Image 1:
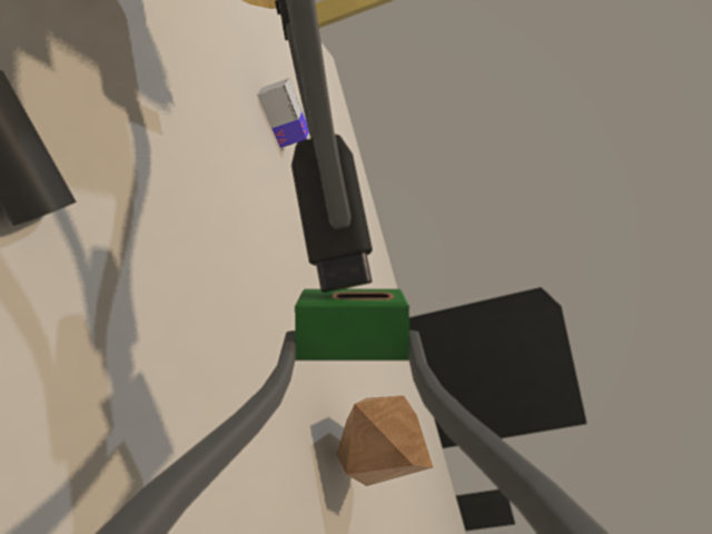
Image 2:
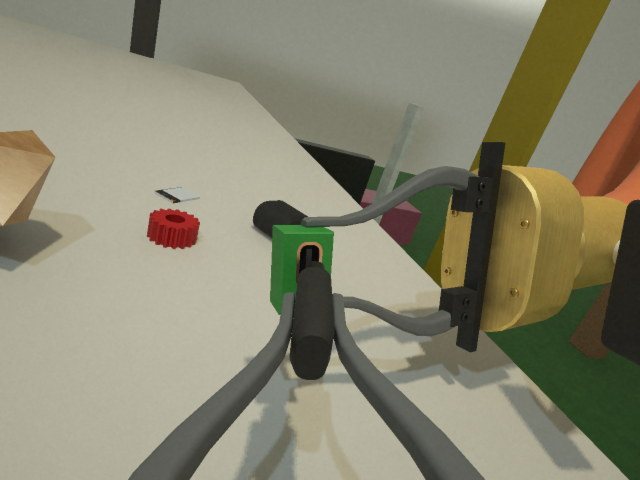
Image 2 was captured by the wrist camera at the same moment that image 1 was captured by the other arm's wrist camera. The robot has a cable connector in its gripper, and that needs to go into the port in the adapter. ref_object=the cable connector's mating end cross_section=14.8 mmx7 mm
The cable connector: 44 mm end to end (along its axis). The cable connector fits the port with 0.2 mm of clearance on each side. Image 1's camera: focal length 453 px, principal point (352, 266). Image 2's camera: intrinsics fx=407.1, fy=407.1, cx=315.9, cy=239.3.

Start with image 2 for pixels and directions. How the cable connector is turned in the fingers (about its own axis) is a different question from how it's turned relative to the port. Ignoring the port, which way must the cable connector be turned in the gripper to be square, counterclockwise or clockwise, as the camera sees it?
It must be turned counterclockwise in the gripper.
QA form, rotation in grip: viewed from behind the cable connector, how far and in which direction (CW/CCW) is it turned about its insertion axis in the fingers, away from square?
5.9° CW
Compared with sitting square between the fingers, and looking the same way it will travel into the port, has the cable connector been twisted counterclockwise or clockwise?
clockwise
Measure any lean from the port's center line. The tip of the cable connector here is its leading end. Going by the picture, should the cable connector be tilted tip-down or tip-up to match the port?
tip-down
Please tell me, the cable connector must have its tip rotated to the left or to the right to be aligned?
To the left.
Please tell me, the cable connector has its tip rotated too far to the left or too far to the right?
Too far to the right.
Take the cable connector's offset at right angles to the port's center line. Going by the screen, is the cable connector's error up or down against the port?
The error is down on the screen.
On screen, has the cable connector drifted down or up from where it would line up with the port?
Down
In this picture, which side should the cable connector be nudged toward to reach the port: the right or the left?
It should be nudged toward the left.
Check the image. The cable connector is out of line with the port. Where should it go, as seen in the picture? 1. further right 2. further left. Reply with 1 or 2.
2
